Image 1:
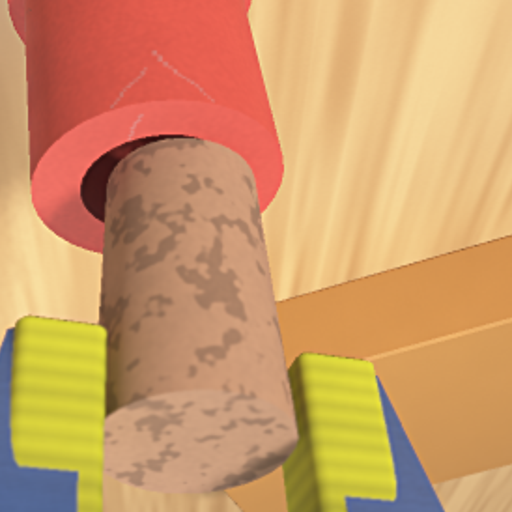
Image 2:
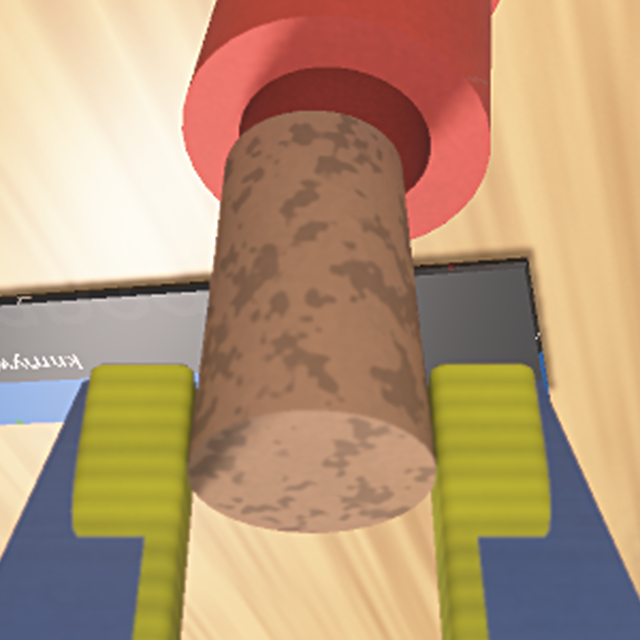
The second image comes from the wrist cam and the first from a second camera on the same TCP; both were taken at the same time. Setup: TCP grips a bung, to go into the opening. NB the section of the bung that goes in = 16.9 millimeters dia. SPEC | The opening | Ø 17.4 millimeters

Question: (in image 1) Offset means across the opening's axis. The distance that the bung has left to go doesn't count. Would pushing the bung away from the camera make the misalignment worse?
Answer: No
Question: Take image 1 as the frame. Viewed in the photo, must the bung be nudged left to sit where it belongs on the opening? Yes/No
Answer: Yes
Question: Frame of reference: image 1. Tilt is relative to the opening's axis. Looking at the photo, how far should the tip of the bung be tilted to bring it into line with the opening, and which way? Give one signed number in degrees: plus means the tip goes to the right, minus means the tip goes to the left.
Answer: -5°
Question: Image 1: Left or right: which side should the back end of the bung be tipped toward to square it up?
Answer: Right
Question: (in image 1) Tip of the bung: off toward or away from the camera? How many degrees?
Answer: Away, 6°
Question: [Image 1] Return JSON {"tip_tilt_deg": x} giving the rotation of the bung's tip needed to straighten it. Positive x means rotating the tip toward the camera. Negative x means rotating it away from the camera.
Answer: {"tip_tilt_deg": 6}
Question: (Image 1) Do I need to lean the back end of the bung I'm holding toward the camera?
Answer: No.
